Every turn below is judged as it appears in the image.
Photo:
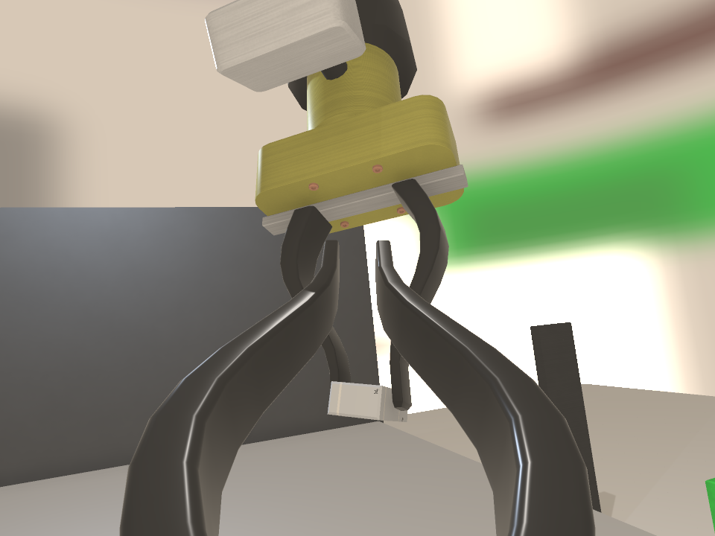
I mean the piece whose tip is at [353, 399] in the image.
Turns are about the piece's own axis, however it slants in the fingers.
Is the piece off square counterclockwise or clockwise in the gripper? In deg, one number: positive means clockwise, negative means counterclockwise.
11
